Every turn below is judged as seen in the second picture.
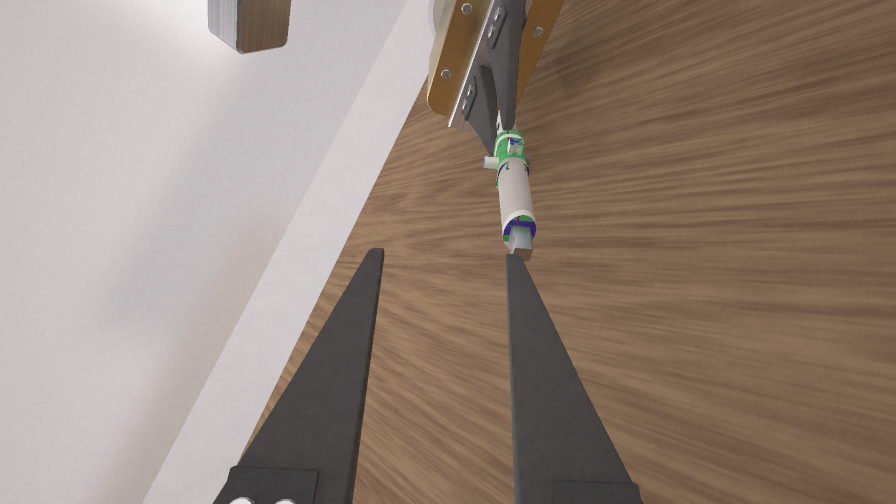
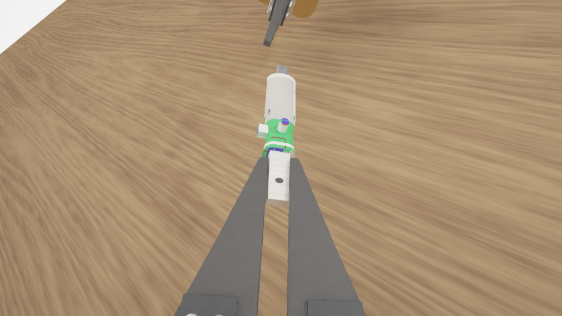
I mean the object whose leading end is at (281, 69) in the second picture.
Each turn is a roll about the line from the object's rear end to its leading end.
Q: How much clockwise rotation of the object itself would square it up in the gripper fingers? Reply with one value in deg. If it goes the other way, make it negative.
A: -12
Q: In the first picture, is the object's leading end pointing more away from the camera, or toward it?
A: toward
